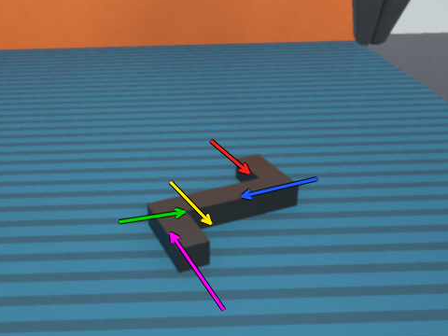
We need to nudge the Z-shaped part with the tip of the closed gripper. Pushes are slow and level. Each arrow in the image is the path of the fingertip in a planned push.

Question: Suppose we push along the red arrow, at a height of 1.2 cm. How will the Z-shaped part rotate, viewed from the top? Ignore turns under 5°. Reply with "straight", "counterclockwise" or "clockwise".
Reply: clockwise
